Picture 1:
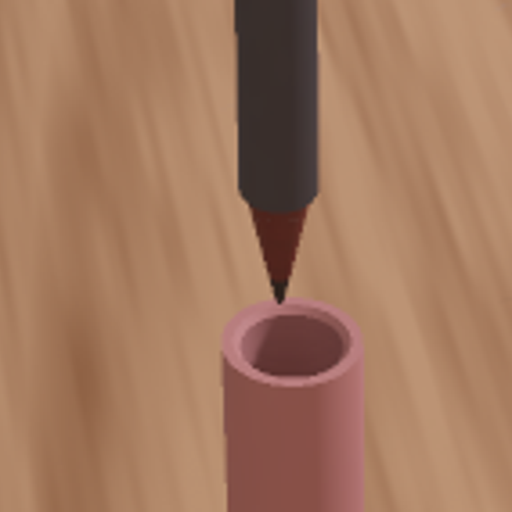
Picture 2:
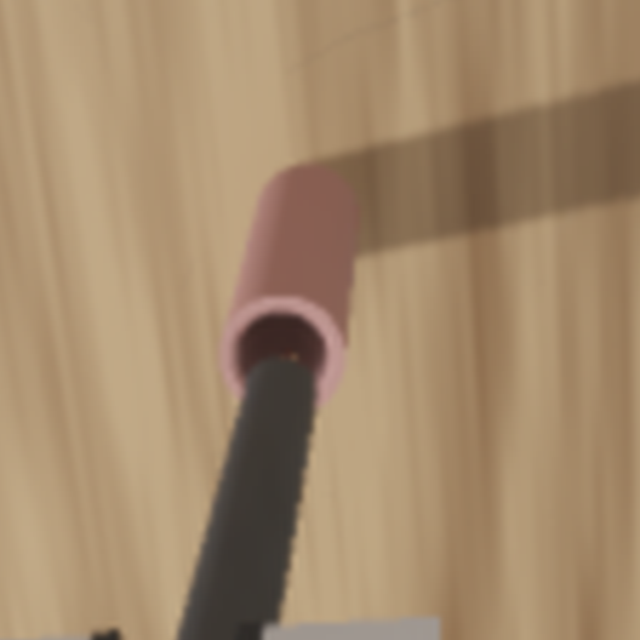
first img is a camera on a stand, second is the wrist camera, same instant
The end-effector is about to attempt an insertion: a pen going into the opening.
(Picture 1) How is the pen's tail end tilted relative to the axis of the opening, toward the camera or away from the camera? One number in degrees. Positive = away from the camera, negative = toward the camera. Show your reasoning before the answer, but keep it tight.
Leading end at [279, 301]
30 mm back along its center line: [277, 75]
If it were straight, that would be at [273, 69]
The difference has a component of 6.1 px toward the camera
At about 5.59 px/mm, that's 6.1 / 5.59 = 1.1 mm
Its tail end leans asin(1.1 / 30) = 2° that way, so its leading end points away from the camera
Final answer: -2

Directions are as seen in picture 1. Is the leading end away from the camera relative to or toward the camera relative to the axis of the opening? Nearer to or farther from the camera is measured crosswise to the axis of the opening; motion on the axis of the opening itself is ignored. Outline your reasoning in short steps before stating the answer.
Picture 1: leading end at [279, 301], opening at [291, 341]
Picture 2: leading end at [290, 353], opening at [282, 358]
Let g be the gap along the axis, d the offset away from picture 1's camera, and s the offset to the right in picture 1
s ≈ -1.2 mm
In picture 1 it looks 4.1 mm out along the axis: 0.78 g + 0.63 d = 4.1
In picture 2 it looks -0.7 mm out along the axis: 0.32 g + 0.94 d + 0.11 s = -0.7
Solving: g = 7.9 mm, d = -3.3 mm
Final answer: toward

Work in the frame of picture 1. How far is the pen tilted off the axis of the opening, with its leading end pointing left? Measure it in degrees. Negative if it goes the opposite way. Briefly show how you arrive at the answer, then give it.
Leading end at [279, 301]
30 mm back along its center line: [277, 75]
If it were straight, that would be at [273, 69]
The difference has a component of 3.2 px right
At about 9.98 px/mm, that's 3.2 / 9.98 = 0.3 mm
Its tail end leans asin(0.3 / 30) = 1° that way, so its leading end points left
Final answer: 1
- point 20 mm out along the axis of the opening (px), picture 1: [288, 192]
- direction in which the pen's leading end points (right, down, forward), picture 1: [0.09, 0.84, 0.54]
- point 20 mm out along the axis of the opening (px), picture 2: [272, 416]
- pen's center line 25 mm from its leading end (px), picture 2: [275, 421]
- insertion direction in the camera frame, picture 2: [0.03, -0.50, 0.86]
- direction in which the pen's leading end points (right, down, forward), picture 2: [0.04, -0.47, 0.88]
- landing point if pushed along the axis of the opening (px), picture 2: [293, 331]
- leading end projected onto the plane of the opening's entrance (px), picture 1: [281, 361]
